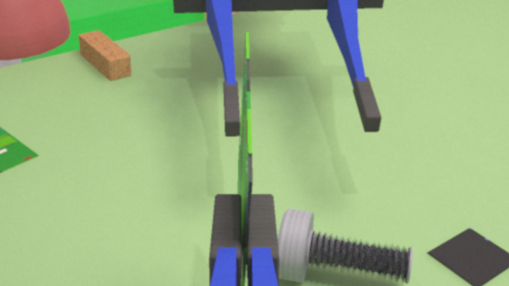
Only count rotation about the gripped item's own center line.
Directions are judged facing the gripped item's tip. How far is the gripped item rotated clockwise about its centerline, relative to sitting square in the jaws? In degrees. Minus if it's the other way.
-3
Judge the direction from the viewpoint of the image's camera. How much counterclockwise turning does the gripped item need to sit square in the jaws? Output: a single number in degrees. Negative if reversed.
3
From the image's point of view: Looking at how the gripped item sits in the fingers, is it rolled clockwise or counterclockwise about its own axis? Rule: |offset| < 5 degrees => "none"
none
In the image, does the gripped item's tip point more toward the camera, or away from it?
away
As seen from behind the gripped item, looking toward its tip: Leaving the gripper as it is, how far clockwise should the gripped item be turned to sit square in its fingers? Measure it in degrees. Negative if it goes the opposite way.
-3
